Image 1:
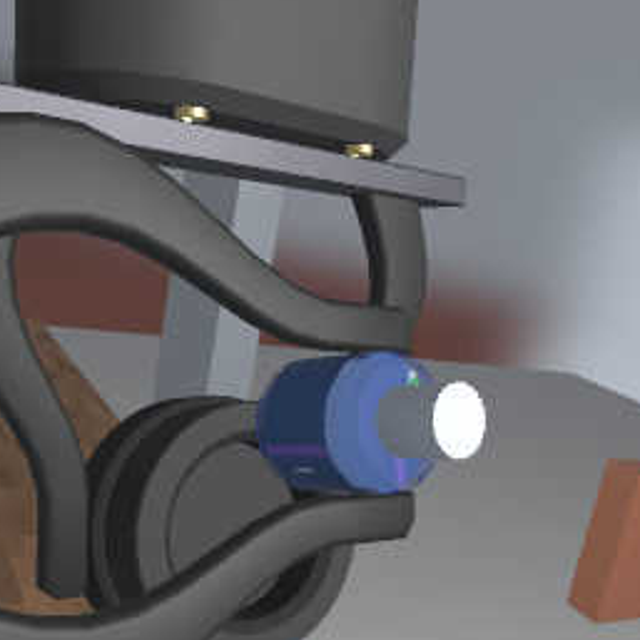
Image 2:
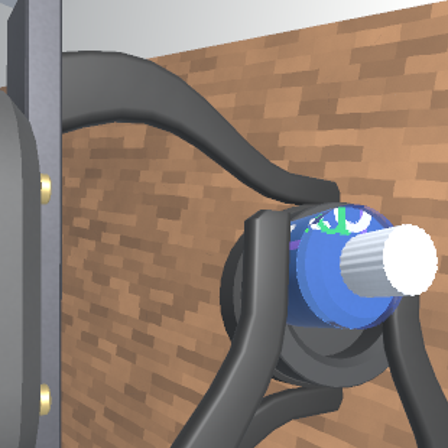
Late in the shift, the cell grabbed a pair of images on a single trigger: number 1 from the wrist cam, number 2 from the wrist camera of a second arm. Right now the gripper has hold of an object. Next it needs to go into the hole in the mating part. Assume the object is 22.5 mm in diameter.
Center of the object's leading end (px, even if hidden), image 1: [303, 424]
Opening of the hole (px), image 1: [257, 531]
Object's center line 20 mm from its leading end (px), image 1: [380, 422]
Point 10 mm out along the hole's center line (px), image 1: [290, 535]
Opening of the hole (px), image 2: [346, 294]
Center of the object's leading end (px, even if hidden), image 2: [298, 274]
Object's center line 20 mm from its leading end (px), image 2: [350, 267]
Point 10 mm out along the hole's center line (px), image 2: [370, 293]
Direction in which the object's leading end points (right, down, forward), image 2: [-0.54, 0.04, 0.84]
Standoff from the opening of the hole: 9.4 mm
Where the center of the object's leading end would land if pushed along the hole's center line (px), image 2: [278, 276]
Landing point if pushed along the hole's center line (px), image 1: [272, 425]

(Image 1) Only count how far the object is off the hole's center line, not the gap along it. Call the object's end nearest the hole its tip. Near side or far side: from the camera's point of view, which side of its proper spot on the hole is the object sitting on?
Far side

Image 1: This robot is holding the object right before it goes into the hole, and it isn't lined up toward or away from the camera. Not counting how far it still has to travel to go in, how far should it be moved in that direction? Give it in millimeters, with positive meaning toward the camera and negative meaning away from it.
+1.8 mm

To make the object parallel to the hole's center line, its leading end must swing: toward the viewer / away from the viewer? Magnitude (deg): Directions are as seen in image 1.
Away, 1°

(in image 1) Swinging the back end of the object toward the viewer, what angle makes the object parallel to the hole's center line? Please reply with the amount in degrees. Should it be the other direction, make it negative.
1

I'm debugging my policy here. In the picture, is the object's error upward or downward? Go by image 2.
Upward

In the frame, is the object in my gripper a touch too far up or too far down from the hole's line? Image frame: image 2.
up
